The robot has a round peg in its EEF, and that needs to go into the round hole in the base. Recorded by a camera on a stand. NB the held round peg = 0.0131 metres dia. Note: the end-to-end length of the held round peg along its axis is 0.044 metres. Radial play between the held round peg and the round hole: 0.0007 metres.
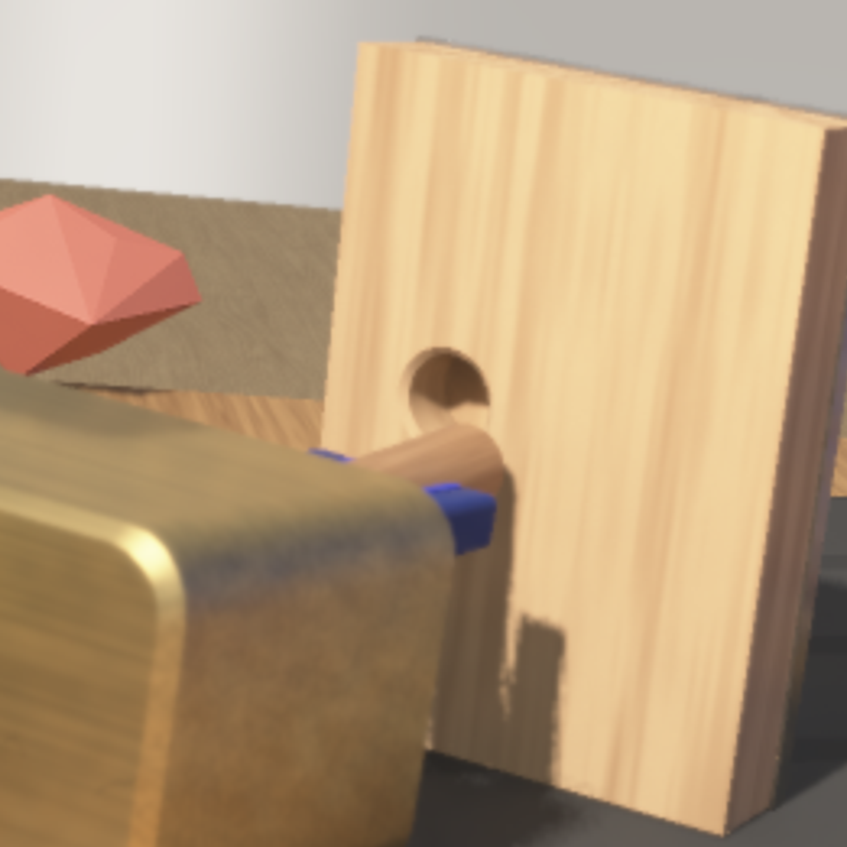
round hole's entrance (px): [444, 401]
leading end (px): [464, 466]
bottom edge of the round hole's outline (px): [456, 446]
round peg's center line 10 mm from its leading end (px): [435, 477]
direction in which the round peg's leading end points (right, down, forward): [0.34, -0.22, 0.91]
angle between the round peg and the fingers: 6.4°
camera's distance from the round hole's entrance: 42.4 cm
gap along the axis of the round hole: 6.1 mm
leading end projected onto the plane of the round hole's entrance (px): [485, 460]
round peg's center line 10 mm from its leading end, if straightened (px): [430, 475]

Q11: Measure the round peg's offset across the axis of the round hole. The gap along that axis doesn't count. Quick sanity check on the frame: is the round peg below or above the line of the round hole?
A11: Below

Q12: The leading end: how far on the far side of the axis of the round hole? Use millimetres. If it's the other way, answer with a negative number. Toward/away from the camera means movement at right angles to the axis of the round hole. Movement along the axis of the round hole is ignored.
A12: -4.2

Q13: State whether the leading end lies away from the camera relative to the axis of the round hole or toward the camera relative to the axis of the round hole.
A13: toward

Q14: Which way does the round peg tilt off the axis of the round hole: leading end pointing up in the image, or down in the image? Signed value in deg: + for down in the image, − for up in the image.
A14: -2.1
